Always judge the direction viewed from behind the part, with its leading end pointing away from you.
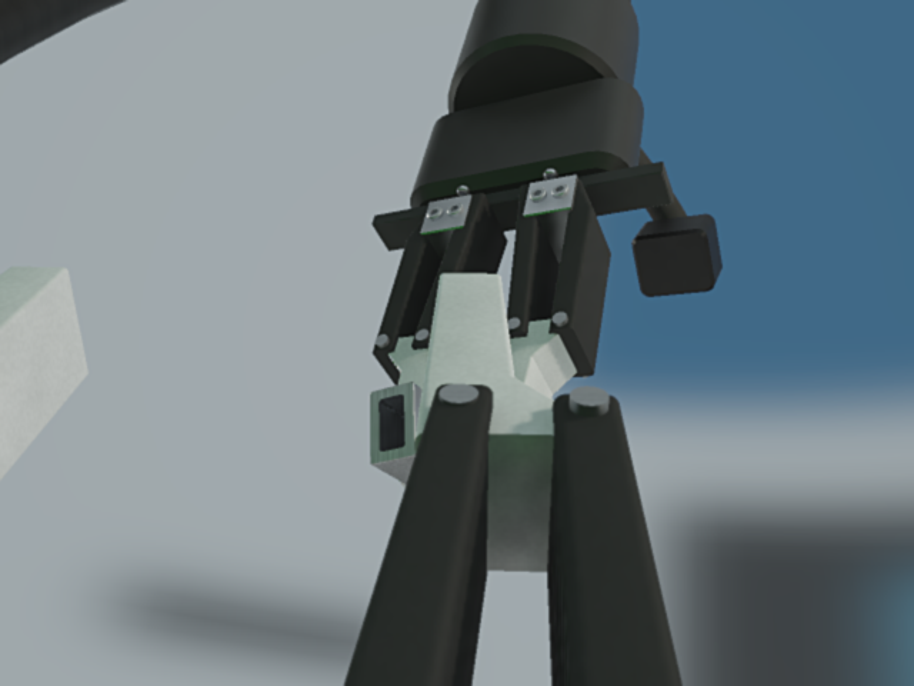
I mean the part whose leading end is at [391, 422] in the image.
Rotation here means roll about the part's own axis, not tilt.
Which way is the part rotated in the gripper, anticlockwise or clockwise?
Clockwise
